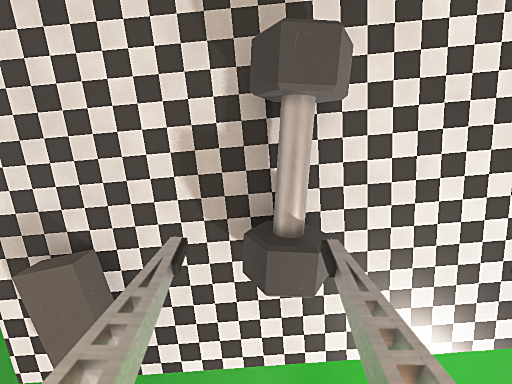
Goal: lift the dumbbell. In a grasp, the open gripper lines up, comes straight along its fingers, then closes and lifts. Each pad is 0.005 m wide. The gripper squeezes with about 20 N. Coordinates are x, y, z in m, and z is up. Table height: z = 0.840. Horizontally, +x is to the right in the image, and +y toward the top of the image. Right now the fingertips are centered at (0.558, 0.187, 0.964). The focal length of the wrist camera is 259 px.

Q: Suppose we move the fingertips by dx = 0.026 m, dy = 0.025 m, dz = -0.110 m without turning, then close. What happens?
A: It's held firmly, and lifts cleanly.

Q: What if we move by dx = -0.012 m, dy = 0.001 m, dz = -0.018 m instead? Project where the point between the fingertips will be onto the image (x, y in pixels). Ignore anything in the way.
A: (229, 226)

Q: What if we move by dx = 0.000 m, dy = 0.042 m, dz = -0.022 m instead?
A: (254, 137)

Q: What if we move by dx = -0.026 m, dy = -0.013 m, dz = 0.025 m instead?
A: (170, 312)

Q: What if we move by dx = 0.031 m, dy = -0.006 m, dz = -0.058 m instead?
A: (304, 215)
